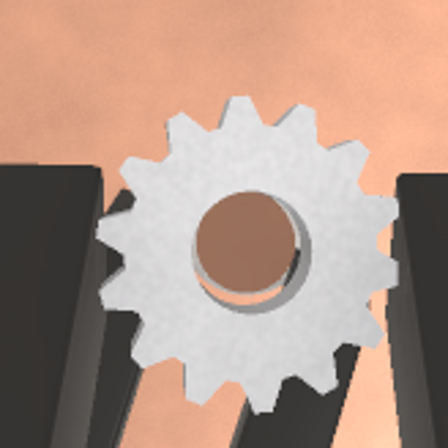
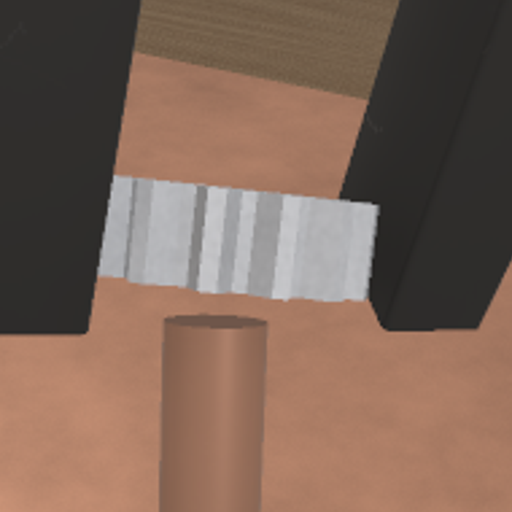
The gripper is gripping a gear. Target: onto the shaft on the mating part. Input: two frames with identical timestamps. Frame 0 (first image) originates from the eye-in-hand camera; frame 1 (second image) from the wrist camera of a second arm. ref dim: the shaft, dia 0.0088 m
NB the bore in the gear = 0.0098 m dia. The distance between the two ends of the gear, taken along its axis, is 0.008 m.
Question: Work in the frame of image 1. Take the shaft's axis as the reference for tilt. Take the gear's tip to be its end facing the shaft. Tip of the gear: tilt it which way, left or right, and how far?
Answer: 5° to the right
